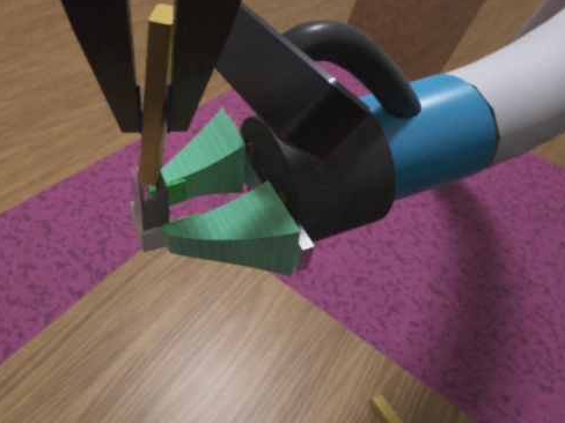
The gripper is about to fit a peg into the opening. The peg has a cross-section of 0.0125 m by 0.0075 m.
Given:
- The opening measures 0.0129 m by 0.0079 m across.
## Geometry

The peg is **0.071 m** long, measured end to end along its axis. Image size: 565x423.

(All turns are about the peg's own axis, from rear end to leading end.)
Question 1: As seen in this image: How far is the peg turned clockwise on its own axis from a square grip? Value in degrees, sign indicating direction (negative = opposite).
16
